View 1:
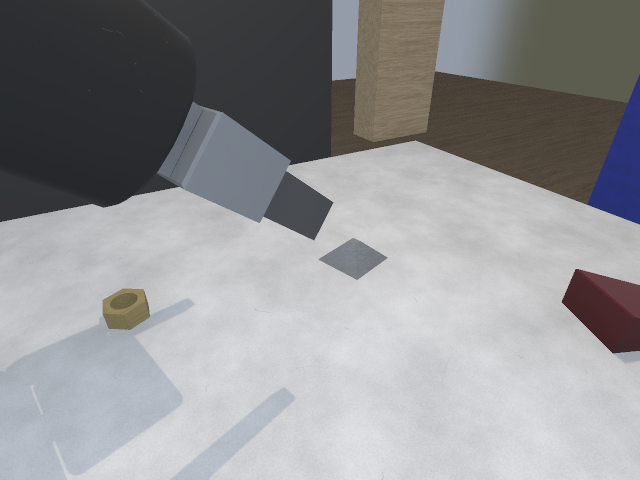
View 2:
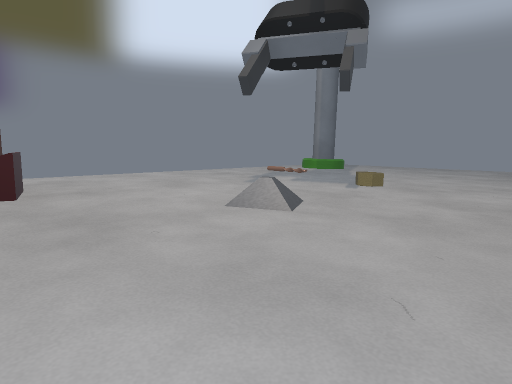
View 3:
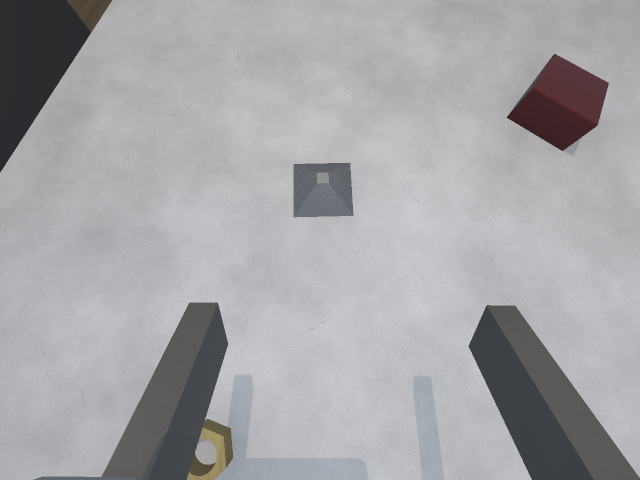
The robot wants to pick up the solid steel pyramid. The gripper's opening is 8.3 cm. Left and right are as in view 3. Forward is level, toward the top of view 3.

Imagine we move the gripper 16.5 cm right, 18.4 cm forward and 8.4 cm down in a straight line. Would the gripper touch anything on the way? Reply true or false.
true
